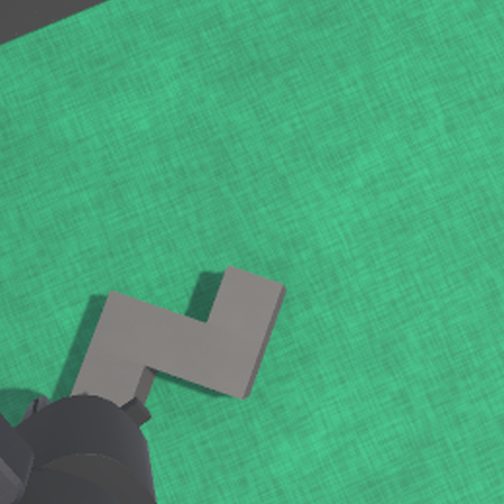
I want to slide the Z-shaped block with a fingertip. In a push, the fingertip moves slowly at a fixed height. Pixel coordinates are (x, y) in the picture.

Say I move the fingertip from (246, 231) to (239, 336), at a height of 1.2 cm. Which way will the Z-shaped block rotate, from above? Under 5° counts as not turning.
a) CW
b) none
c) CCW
a
